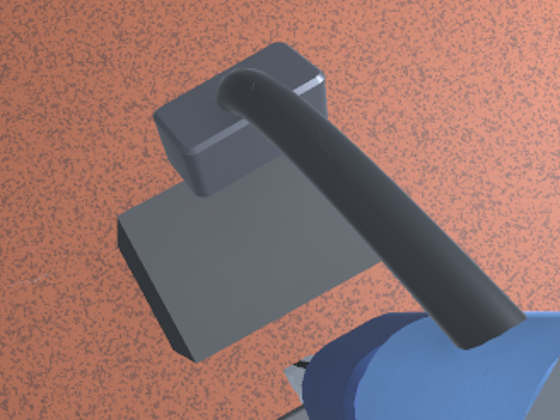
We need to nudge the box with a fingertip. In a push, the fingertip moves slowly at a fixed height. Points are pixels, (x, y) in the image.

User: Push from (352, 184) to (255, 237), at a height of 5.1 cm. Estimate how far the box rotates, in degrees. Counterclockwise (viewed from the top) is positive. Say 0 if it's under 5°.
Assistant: 0
